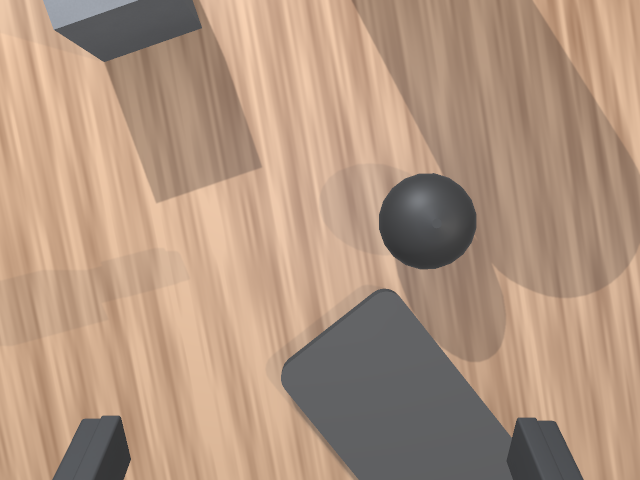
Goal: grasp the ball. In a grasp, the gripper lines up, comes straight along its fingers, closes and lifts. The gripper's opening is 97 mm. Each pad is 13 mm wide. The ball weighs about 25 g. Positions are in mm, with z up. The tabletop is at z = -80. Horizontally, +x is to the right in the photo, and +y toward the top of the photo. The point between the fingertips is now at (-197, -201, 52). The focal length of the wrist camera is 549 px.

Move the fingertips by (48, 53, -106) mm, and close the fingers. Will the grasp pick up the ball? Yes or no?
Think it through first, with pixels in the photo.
Open fingertips: (318, 217) and (539, 218)
Their height above the table: 26 mm
Way in: clear.
The fingers overlap it by 18 mm from their tips.
Width at the pads: 41 mm
Once gripped, the pads press on it about 10° from head-on.
Weight: about 25 g
Center of mass: (426, 221)
The pads can hold that.
Answer: Yes
